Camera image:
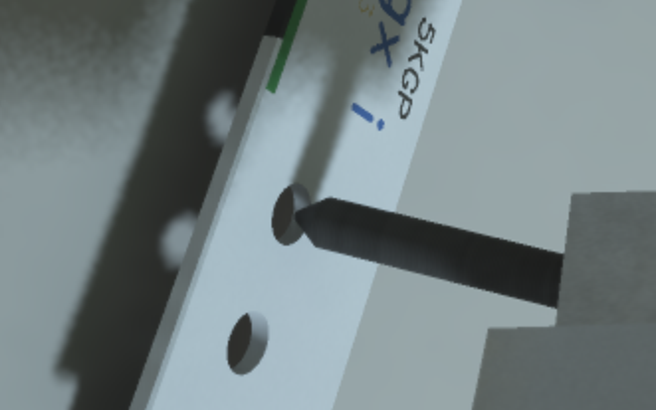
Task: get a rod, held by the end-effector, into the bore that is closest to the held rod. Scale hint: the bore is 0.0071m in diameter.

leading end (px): x=297, y=215
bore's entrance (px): x=291, y=214
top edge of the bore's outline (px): x=298, y=183
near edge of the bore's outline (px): x=273, y=210
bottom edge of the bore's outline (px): x=284, y=245
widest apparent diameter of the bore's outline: 63 px
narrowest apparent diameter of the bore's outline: 37 px
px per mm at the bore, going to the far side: 5.3
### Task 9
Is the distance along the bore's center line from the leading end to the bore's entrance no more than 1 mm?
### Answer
yes
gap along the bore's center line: 0.2 mm
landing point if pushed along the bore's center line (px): x=295, y=215
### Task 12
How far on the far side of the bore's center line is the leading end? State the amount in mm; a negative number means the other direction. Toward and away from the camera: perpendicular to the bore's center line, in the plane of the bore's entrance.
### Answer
0.7
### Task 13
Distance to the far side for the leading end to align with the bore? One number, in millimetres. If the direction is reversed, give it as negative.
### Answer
-0.7
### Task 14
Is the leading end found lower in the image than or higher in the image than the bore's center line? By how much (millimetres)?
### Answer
0.0 mm
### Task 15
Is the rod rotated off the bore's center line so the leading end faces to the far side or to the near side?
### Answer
near side
